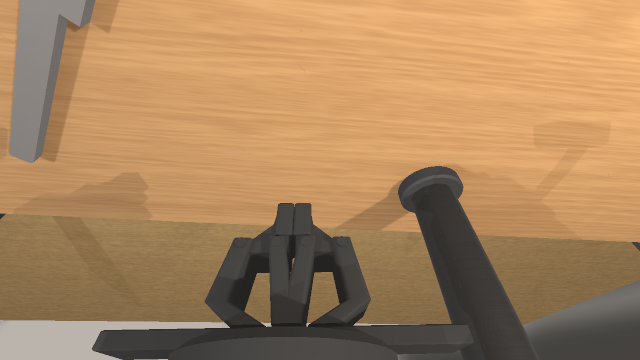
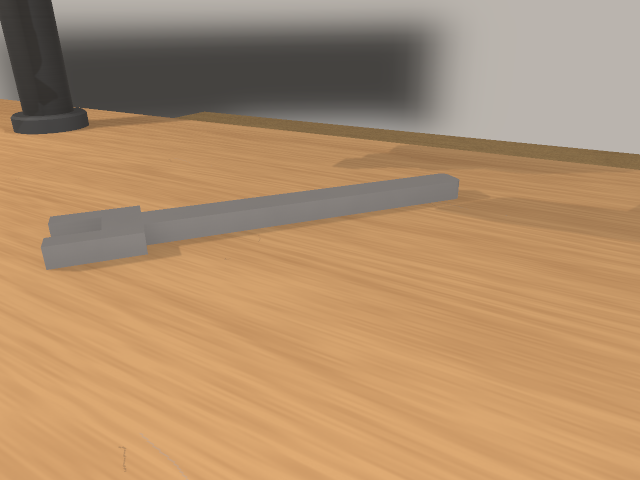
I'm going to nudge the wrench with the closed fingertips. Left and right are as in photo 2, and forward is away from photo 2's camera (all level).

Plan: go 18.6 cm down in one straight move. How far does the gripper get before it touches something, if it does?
About 17.9 cm
